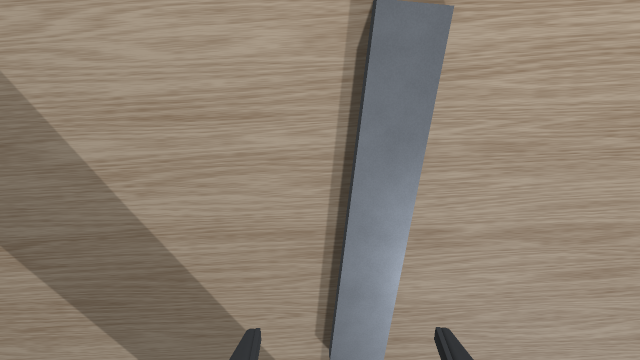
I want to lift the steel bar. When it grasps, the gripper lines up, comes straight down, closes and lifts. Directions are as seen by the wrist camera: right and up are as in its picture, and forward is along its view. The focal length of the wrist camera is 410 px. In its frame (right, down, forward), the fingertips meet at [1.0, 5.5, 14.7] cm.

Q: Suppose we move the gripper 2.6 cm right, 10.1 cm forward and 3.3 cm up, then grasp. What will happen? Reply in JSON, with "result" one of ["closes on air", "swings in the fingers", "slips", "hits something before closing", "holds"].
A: {"result": "holds"}

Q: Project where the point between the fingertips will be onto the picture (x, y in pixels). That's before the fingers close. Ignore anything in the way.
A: [380, 215]

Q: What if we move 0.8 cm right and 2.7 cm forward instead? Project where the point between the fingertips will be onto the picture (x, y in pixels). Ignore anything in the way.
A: [361, 309]

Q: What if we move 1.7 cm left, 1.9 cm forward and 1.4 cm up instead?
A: [303, 281]
